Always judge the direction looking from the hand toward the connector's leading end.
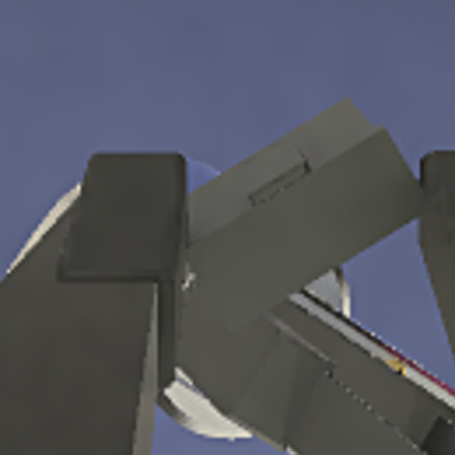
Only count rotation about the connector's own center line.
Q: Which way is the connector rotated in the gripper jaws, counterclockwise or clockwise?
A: counterclockwise
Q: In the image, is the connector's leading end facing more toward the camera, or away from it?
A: away
